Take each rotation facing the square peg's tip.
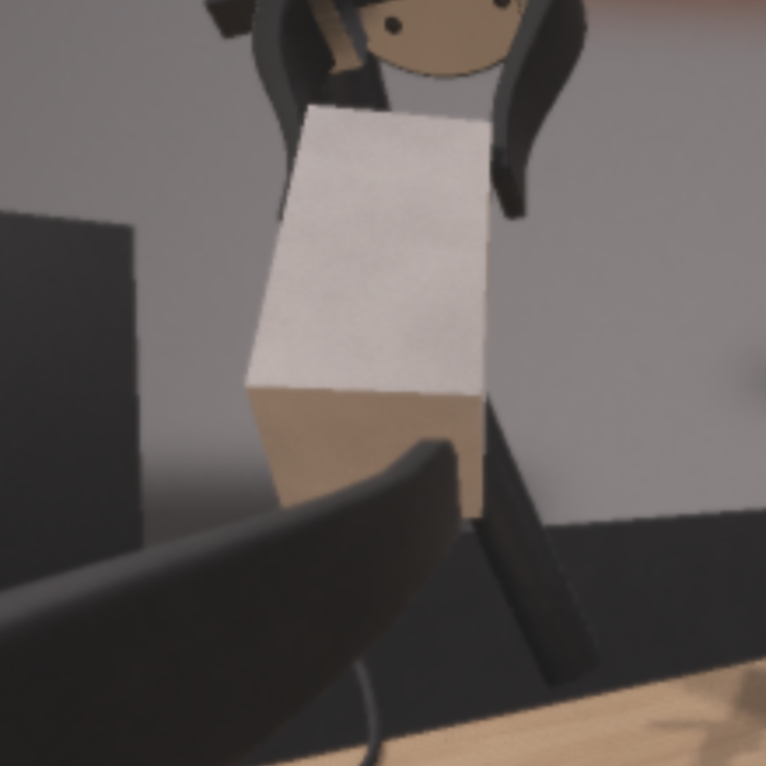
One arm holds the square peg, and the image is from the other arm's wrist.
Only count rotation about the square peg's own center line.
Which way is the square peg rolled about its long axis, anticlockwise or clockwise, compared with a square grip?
clockwise
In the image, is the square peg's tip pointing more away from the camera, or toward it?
toward
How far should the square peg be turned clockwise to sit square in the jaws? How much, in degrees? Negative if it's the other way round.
-19
